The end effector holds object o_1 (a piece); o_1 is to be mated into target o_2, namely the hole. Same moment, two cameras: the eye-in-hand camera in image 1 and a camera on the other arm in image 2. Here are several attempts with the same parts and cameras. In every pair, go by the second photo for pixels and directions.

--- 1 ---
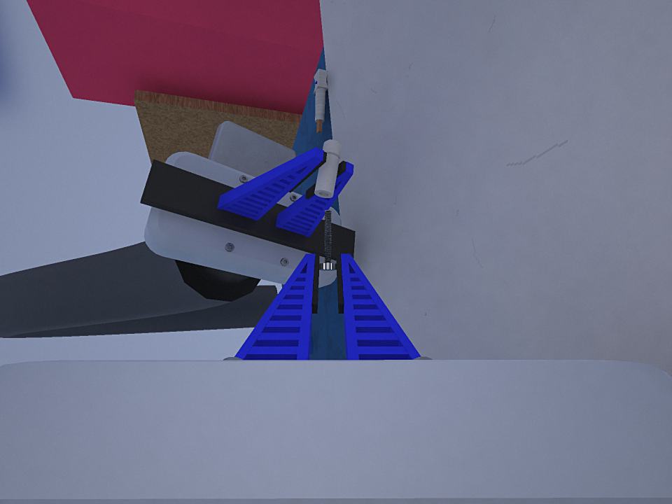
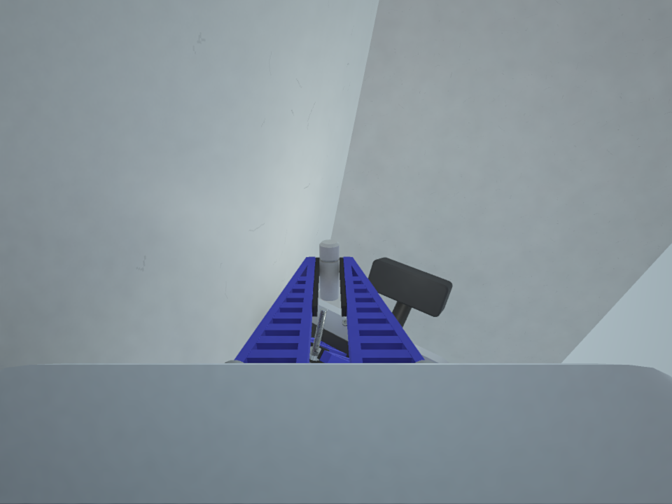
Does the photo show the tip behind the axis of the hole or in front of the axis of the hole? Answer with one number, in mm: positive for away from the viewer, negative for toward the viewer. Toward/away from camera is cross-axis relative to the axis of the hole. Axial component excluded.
+2
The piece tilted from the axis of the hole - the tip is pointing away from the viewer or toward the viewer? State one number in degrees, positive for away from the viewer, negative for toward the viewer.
-1

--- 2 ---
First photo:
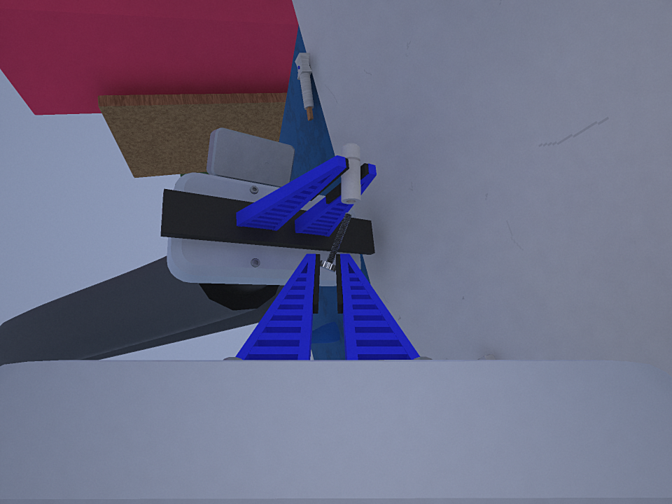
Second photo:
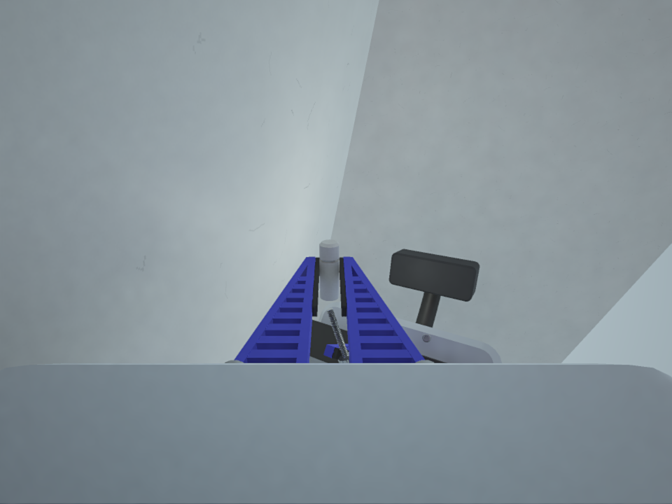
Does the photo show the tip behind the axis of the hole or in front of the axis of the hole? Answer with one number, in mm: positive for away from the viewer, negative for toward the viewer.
-2
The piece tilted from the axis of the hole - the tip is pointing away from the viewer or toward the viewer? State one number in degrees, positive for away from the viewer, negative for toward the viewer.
+12
